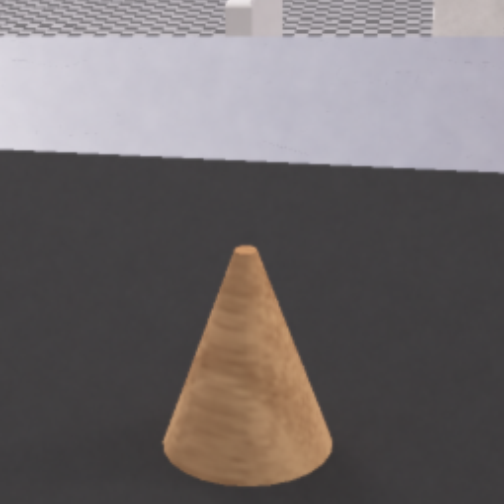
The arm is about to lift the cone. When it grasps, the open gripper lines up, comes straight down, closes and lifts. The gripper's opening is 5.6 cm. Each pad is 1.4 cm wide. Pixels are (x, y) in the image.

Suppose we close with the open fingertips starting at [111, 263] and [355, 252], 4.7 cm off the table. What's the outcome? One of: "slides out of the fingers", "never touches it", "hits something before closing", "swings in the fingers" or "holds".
holds
